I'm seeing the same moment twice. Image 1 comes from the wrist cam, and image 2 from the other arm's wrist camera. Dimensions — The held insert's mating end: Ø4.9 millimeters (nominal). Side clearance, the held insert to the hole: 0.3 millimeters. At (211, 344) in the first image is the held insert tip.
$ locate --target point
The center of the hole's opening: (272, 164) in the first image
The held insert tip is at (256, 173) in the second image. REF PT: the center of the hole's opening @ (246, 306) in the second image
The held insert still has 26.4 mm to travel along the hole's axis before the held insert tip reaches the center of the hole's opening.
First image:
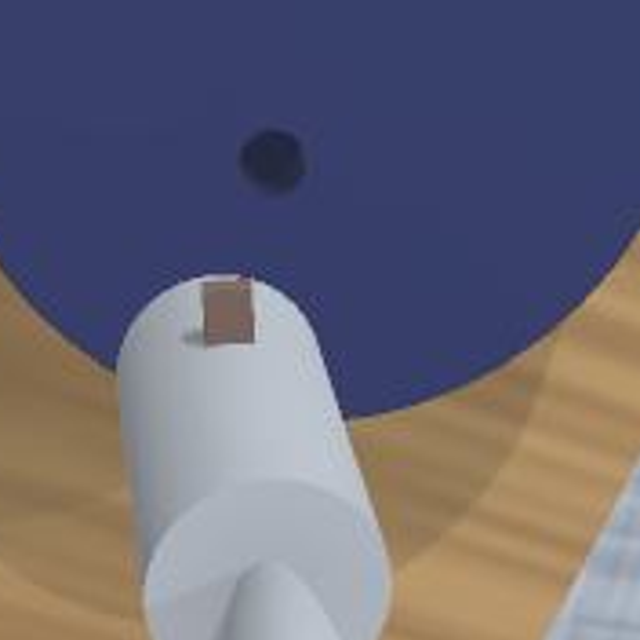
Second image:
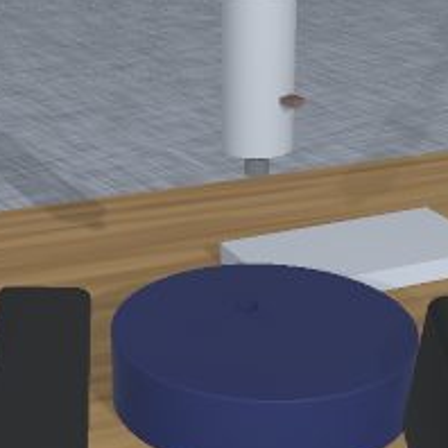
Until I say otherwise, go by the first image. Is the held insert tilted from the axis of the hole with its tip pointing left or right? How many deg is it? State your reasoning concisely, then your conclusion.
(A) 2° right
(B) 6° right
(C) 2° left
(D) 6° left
Tip at (211, 344)
30 mm back along its center line: (255, 535)
If it were straight, that would be at (234, 540)
The difference has a component of 20.8 px right
At about 16.77 px/mm, that's 20.8 / 16.77 = 1.2 mm
Its rear end leans asin(1.2 / 30) = 2° that way, so its tip points left
Answer: C
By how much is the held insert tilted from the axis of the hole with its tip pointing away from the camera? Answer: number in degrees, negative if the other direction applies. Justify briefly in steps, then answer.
If it were straight, the held insert would be seen about 22° from end-on
It's seen about 22° from end-on
Its rear end leans 22 - 22 = 0°
Answer: 0
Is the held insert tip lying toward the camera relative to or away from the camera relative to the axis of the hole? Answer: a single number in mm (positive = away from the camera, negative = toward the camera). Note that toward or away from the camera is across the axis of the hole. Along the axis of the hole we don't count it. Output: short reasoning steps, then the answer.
The first image: tip at (211, 344), hole at (272, 164)
The second image: tip at (256, 173), hole at (246, 306)
Let g be the gap along the axis, d the offset away from the first image's camera, and s the offset to the right in the first image
s ≈ -6.7 mm
In the first image it looks 10.8 mm out along the axis: 0.31 g + 0.95 d + 0.06 s = 10.8
In the second image it looks 27.0 mm out along the axis: 0.9 g + 0.24 d - 0.36 s = 27.0
Solving: g = 26.5 mm, d = 3.2 mm
Answer: 3.2
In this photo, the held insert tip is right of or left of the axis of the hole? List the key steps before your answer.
Tip at (211, 344), hole at (272, 164)
Gap along the axis ≈ 26.4 mm
Pushed straight in, it lands at (196, 218)
Its miss has a component of 83.5 px left
Scale that way ≈ 12.39 px/mm
Offset = 83.5 / 12.39 = 6.7 mm
Answer: Left
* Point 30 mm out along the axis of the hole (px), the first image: (302, 304)
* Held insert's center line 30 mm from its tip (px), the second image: (258, 26)
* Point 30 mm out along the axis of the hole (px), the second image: (251, 168)
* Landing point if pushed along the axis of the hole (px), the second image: (252, 291)
